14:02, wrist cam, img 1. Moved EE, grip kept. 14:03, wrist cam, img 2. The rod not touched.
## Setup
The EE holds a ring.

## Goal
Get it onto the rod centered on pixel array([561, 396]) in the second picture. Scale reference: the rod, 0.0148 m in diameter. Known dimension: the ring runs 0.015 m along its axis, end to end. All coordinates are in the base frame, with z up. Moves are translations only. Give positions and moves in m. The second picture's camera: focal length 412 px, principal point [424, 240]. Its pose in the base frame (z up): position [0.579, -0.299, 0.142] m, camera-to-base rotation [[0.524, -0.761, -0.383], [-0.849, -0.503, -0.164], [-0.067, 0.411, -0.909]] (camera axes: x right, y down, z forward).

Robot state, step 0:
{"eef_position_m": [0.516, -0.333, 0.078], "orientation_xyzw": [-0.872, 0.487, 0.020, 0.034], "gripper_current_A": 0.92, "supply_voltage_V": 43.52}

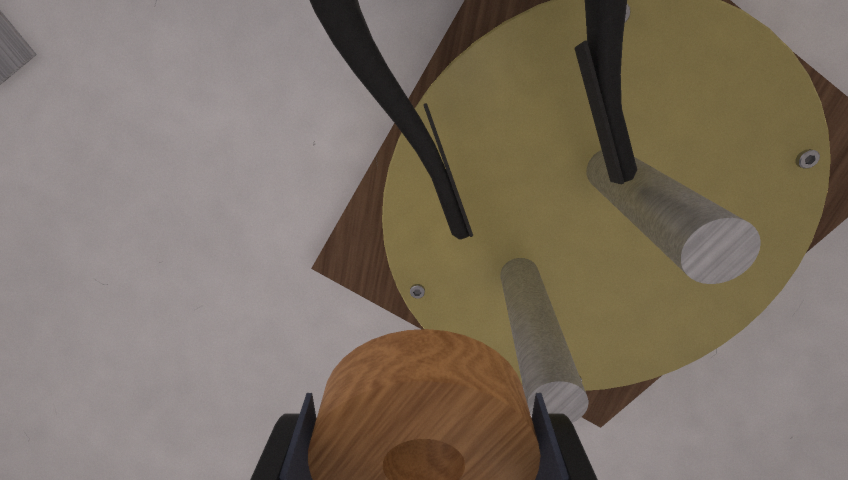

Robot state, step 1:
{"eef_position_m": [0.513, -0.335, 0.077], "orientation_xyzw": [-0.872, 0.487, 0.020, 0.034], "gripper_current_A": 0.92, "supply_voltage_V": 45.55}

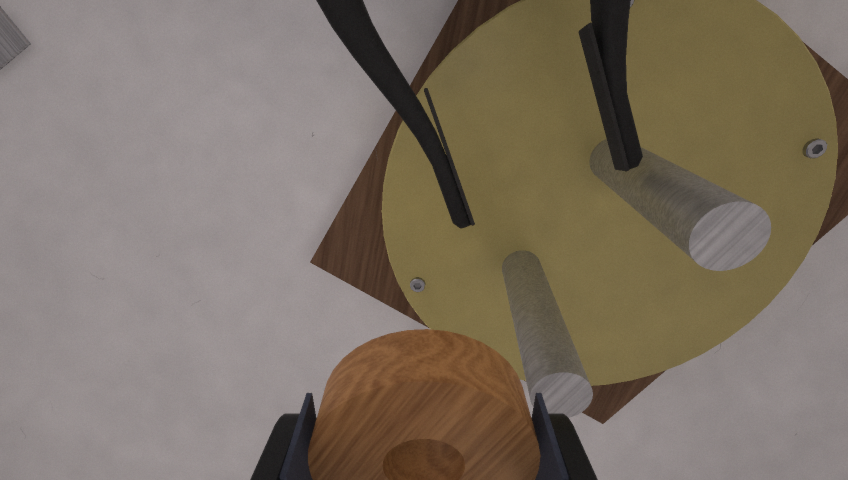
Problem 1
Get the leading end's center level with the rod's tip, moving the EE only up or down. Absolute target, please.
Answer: [0.513, -0.335, 0.071]
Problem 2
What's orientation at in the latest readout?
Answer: [-0.872, 0.487, 0.020, 0.034]
